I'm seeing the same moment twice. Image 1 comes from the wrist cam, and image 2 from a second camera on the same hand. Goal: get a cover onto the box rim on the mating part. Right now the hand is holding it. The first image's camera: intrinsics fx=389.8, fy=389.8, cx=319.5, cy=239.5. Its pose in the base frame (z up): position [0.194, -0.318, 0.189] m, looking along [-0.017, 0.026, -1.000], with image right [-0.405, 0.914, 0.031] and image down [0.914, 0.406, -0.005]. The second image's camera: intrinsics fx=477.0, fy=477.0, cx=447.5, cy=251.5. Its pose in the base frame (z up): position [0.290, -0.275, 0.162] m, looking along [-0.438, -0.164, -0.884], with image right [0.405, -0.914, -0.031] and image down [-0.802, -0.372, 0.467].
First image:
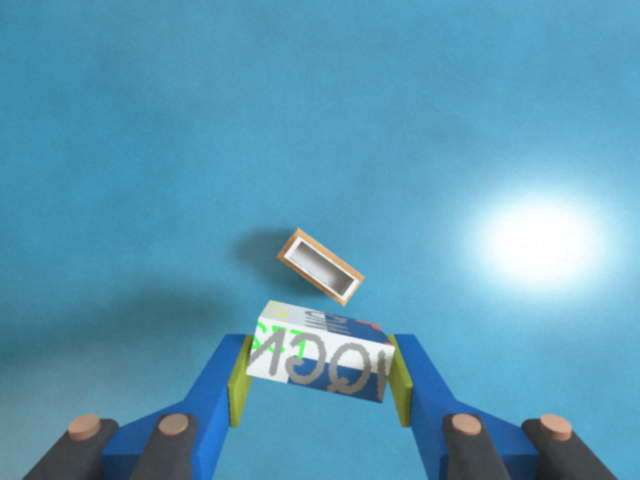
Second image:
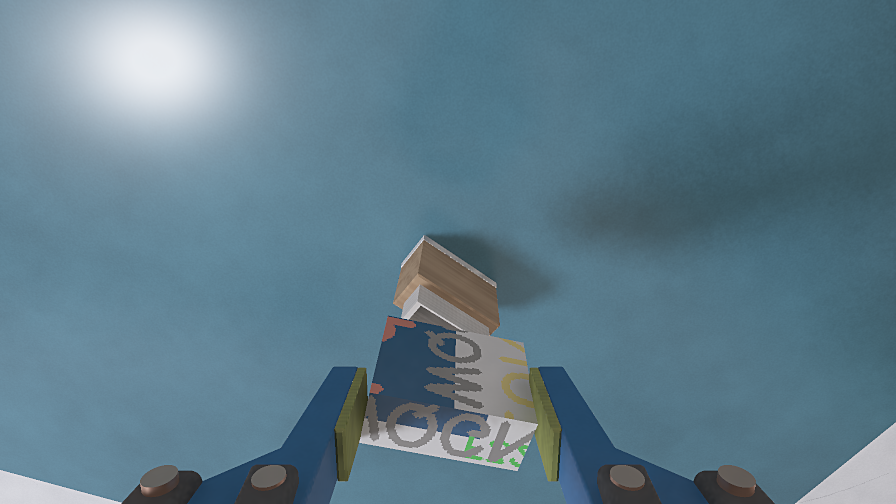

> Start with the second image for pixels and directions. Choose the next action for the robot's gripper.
Twist the cover 24° clockwise, as seen from its tail end. Move the cover 0.0014 m to the left and 0.0180 m further from the camera. Then slide it straight on.

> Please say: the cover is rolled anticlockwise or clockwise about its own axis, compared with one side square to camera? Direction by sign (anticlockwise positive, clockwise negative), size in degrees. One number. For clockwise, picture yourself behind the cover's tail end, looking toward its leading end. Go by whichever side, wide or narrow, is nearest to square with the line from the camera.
-11

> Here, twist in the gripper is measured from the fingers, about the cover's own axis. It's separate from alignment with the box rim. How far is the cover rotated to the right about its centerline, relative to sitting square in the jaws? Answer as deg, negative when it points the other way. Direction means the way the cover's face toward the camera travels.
13
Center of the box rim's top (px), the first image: [321, 268]
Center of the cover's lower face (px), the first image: [318, 334]
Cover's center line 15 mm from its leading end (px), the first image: [319, 348]
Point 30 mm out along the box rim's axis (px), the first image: [325, 275]
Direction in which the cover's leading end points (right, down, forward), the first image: [-0.03, 0.00, 1.00]
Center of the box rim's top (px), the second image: [445, 334]
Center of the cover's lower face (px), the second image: [449, 350]
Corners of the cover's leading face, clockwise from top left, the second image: [388, 314], [523, 341], [507, 384], [378, 359]
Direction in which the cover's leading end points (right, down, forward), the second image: [0.03, -0.46, 0.89]
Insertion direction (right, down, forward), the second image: [0.03, -0.47, 0.88]
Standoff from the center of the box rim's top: 0.0299 m
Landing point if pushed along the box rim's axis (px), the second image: [452, 286]
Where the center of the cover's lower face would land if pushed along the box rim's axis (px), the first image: [316, 315]
